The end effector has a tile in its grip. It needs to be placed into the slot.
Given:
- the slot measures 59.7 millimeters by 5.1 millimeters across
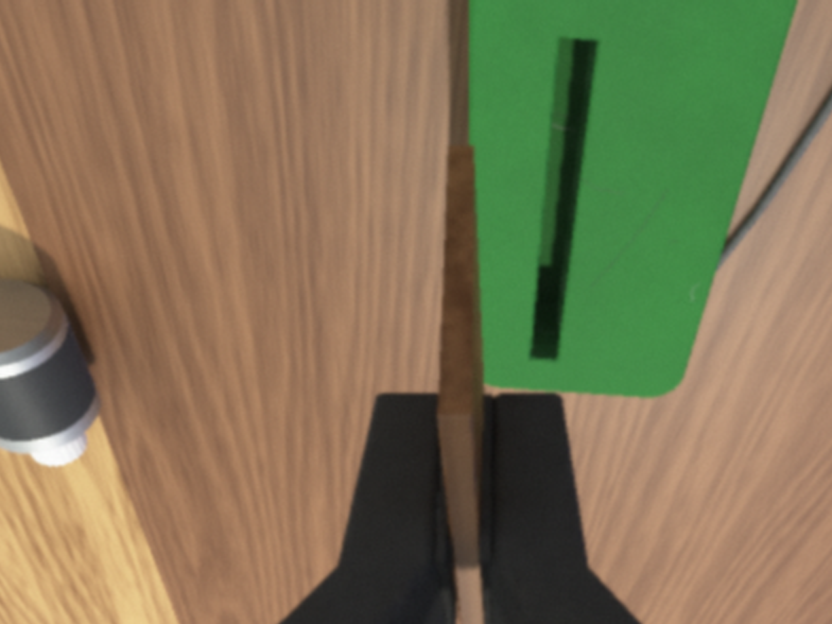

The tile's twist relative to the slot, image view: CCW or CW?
CCW
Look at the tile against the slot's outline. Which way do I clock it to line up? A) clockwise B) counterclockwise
A
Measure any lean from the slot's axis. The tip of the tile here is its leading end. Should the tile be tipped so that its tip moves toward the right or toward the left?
Its tip should move toward the right.
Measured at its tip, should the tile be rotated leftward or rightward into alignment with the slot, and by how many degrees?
Rightward, 3.8°
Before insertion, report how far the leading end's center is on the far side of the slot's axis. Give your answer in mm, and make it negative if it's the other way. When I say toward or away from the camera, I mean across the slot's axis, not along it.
-5.7
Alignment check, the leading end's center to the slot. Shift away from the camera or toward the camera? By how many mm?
Away, 5.7 mm
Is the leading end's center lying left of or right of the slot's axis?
Left
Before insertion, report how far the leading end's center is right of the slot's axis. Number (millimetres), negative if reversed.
-11.4
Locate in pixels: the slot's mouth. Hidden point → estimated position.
[558, 228]
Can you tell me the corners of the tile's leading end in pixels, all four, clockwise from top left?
[447, 144], [474, 143], [488, 474], [470, 475]
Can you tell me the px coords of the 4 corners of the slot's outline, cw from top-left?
[559, 38], [597, 41], [557, 360], [530, 359]
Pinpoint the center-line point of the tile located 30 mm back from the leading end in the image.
[470, 528]
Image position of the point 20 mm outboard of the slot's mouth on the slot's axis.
[555, 315]
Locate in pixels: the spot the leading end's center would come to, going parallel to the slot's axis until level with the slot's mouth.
[487, 192]
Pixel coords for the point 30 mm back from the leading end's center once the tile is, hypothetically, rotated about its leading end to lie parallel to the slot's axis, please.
[452, 531]
